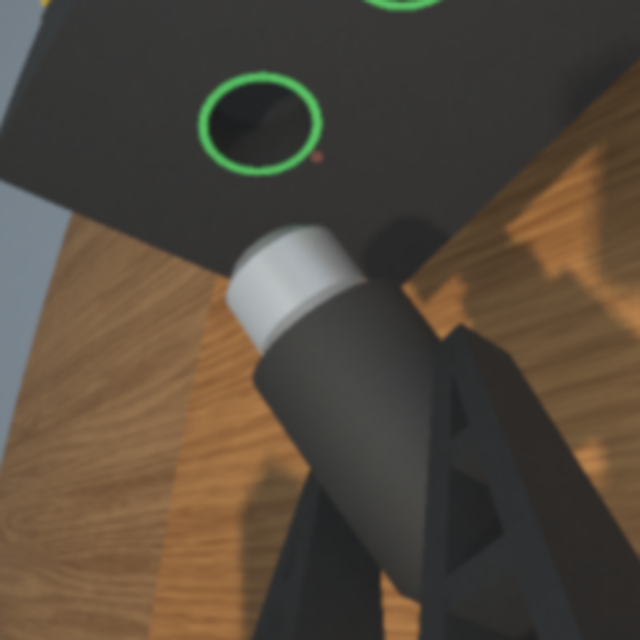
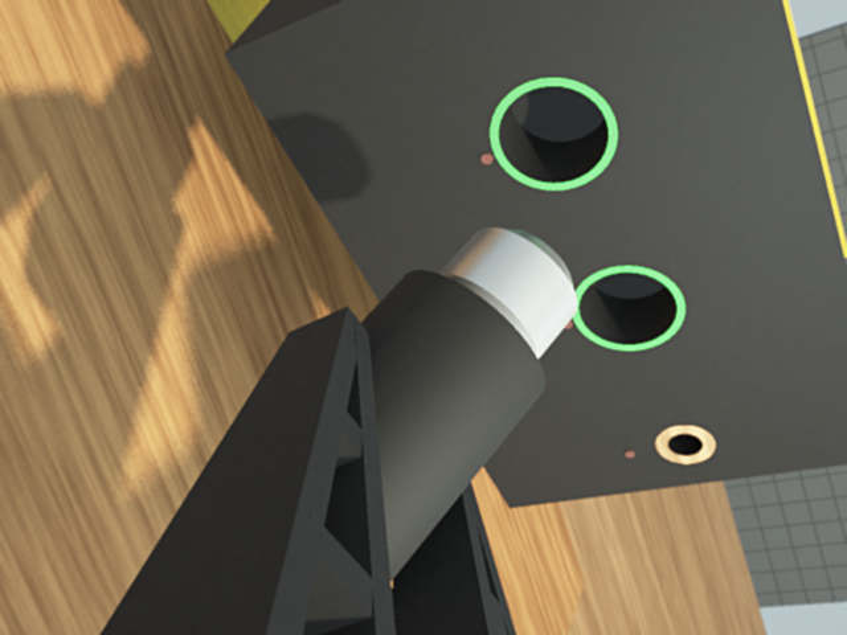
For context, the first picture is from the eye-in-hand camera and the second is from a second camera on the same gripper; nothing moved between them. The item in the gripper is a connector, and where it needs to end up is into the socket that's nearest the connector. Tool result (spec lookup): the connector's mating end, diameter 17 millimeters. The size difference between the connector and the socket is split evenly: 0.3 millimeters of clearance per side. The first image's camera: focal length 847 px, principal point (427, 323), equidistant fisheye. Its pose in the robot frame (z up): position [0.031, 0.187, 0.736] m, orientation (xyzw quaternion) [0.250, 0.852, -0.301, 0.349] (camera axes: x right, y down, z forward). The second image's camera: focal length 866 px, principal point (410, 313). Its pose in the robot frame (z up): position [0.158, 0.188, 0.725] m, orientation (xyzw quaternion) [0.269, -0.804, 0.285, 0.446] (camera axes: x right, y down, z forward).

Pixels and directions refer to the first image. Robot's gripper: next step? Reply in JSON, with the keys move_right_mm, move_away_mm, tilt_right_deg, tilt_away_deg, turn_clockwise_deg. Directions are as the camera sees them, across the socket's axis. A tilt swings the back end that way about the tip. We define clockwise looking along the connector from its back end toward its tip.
{"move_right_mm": -0.5, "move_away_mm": 0.7, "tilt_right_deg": -28, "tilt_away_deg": -19, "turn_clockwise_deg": 0}
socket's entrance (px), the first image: (260, 125)
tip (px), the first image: (270, 255)
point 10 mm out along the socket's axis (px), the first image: (261, 161)
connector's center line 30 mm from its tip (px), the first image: (398, 433)
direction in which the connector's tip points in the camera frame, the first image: [-0.59, -0.77, 0.25]
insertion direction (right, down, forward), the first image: [-0.17, -0.73, 0.66]
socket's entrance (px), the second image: (552, 136)
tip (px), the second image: (534, 262)
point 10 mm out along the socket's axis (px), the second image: (547, 168)
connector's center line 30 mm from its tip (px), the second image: (391, 427)
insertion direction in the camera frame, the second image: [0.21, -0.65, 0.73]
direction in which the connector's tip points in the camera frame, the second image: [0.63, -0.69, 0.35]
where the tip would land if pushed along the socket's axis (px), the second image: (554, 141)
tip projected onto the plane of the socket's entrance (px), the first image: (263, 122)
